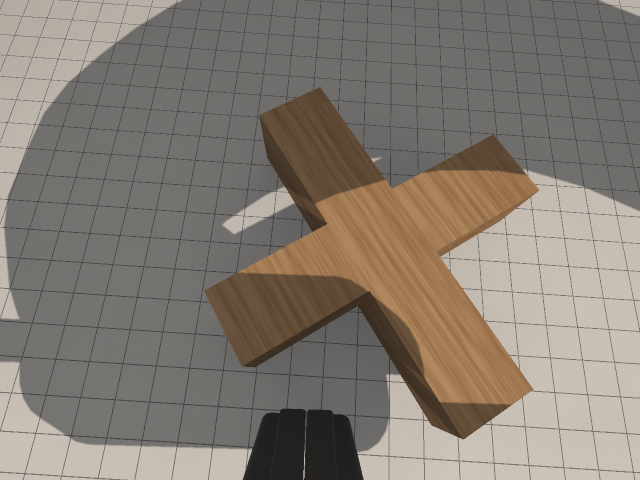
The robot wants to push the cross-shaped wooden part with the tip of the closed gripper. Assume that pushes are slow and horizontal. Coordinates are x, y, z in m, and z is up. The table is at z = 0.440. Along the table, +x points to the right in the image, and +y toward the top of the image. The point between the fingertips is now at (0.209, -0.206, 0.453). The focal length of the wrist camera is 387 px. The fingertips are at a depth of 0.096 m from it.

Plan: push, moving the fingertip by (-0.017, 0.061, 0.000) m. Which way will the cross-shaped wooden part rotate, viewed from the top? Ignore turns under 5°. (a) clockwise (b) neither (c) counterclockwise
a

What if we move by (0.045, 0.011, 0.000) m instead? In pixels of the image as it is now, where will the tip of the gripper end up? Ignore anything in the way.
(478, 394)
